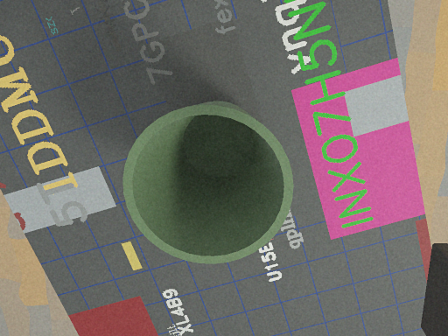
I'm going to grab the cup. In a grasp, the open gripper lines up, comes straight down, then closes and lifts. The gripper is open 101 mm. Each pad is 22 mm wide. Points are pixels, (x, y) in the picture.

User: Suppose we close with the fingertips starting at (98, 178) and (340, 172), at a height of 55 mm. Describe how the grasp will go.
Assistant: It's held firmly, and lifts cleanly.
